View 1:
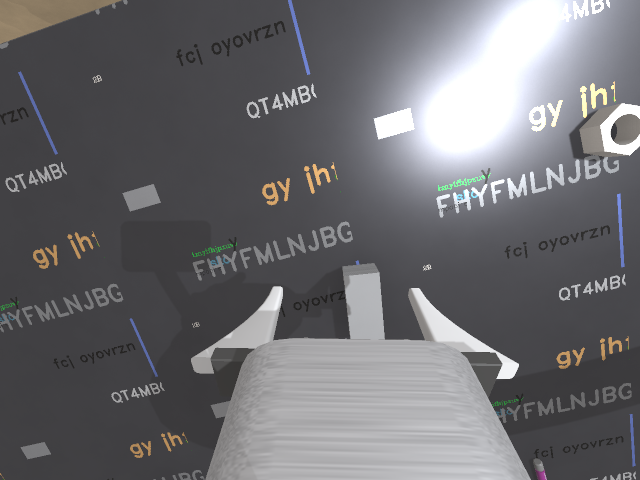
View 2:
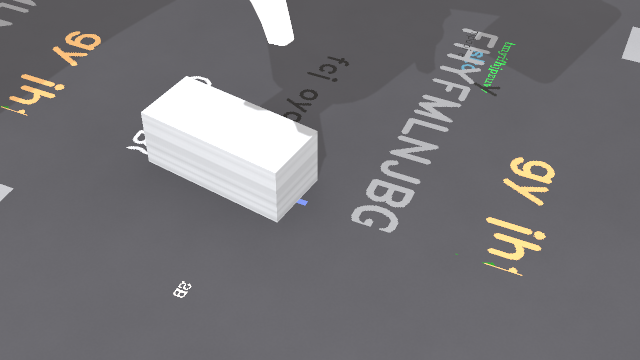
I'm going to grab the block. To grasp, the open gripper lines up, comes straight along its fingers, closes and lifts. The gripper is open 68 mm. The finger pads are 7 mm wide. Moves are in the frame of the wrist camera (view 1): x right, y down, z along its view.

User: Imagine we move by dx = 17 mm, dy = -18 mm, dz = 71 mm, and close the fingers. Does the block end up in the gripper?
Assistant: No.

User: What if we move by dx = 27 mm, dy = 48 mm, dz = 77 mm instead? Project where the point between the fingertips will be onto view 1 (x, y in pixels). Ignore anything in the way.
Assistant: (370, 333)

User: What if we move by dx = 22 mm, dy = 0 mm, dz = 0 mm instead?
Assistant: (386, 291)

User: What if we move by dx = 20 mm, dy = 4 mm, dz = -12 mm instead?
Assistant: (387, 304)

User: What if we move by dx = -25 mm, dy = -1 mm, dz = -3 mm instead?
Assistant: (298, 291)

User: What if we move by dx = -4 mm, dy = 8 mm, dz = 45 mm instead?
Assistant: (334, 291)

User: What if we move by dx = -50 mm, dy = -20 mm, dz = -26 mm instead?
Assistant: (239, 258)

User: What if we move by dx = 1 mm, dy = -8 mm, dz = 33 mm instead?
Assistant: (342, 270)

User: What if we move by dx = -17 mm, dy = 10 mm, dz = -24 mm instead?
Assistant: (313, 322)
